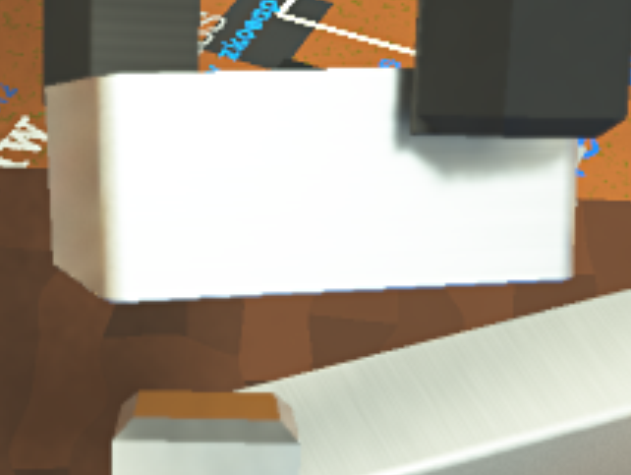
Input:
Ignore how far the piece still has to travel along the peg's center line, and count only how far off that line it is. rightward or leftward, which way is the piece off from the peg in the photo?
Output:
rightward
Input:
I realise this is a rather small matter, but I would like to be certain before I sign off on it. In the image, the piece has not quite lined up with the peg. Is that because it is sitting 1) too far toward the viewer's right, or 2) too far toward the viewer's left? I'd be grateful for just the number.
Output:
1
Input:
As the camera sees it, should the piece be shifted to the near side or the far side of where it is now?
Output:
the near side
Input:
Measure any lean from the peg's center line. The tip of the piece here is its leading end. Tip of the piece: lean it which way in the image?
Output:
Left
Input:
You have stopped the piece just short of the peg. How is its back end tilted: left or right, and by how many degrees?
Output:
Left, 3°
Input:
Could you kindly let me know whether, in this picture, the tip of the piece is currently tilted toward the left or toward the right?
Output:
The tip is tilted toward the right.
